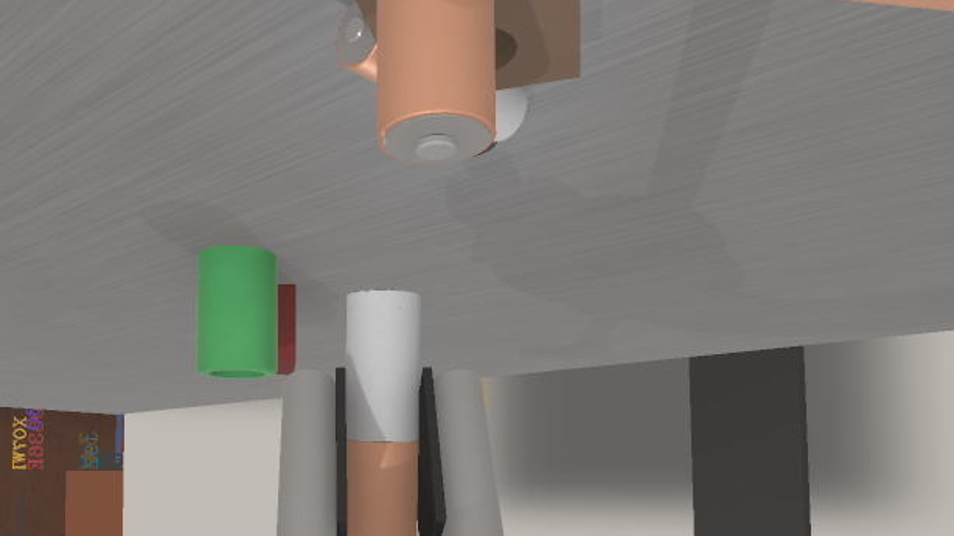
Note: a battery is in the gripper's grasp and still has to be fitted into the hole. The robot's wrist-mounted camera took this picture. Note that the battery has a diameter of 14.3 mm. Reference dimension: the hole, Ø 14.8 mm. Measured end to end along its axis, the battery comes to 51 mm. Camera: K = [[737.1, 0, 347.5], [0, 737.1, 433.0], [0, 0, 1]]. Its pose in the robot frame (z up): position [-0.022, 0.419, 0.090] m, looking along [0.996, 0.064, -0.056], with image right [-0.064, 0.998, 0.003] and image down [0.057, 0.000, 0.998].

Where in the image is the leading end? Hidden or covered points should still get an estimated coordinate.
(383, 294)
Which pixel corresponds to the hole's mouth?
(471, 53)
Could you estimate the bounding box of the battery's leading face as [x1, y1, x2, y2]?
[346, 288, 420, 299]
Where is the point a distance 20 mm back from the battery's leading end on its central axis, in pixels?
(382, 397)
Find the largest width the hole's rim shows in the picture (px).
91 px
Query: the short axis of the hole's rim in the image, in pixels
50 px
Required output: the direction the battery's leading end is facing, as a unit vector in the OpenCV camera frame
[0.01, -1.00, -0.04]
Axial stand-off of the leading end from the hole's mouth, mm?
35.1 mm
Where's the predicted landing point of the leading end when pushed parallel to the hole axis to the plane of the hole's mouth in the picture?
(382, 116)
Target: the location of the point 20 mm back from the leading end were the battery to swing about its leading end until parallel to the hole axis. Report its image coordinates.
(384, 397)
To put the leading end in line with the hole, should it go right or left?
Right
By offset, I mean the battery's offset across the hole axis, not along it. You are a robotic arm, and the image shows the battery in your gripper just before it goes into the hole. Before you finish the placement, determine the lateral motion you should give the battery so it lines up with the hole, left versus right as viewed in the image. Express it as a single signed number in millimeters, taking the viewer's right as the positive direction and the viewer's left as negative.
+15.9 mm
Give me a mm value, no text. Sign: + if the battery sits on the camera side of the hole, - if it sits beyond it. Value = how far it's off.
-20.1
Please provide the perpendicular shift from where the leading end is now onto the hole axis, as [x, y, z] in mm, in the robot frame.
[-22.5, 12.3, 0.0]
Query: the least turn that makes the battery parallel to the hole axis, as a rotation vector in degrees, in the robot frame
[-1, -6, 0]
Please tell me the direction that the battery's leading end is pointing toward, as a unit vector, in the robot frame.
[-0.10, 0.01, -1.00]
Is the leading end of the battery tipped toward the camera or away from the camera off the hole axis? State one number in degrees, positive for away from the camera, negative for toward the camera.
-6
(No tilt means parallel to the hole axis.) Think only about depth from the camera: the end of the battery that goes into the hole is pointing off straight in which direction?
Toward the camera
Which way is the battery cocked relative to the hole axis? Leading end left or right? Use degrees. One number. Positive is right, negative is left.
1
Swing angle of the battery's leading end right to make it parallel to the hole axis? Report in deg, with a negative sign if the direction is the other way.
-1
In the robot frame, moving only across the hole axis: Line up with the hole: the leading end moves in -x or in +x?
-x
